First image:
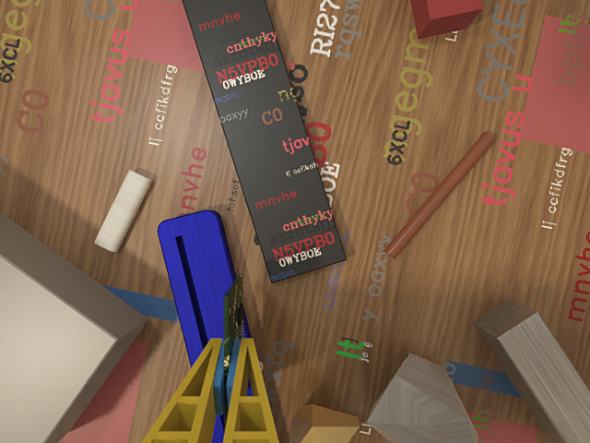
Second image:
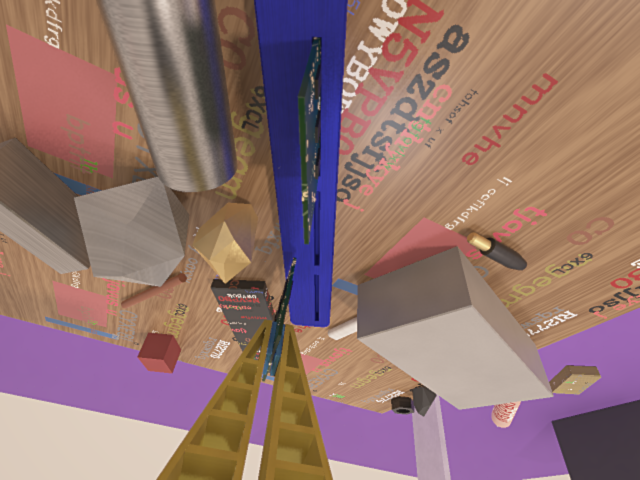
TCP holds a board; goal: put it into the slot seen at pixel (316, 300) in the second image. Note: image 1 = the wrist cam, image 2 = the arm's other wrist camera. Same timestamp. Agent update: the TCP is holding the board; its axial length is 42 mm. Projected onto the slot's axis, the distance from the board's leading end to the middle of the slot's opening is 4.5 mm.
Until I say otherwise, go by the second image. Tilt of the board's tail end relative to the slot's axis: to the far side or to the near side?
near side

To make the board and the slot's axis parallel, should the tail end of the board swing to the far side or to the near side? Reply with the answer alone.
far side

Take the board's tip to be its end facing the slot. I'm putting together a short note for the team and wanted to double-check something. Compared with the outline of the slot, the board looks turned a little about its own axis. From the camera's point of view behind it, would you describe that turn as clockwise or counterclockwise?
Clockwise

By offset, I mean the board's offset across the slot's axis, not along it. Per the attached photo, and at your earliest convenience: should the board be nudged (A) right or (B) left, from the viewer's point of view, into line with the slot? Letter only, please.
A

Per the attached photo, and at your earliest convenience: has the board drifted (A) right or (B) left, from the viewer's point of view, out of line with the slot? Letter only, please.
B

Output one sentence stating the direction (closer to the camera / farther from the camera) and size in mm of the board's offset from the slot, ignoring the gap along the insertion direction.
The board is 17 mm closer to the camera.

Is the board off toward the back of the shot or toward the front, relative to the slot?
Toward the front
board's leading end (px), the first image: [241, 334]
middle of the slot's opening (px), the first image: [193, 295]
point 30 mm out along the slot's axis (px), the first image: [173, 309]
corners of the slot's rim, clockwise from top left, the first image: [175, 237], [181, 235], [210, 353], [204, 354]
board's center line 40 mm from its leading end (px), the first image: [227, 371]
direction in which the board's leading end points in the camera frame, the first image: [0.00, -0.06, 1.00]
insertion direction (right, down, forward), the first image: [0.02, -0.02, 1.00]
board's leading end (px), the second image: [286, 285]
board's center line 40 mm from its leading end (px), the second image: [271, 355]
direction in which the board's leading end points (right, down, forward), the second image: [0.10, -0.70, 0.70]
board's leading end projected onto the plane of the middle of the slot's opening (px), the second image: [287, 278]
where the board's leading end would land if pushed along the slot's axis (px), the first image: [243, 331]

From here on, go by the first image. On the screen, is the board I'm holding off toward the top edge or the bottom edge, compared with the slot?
bottom

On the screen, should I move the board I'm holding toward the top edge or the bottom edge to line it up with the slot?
top
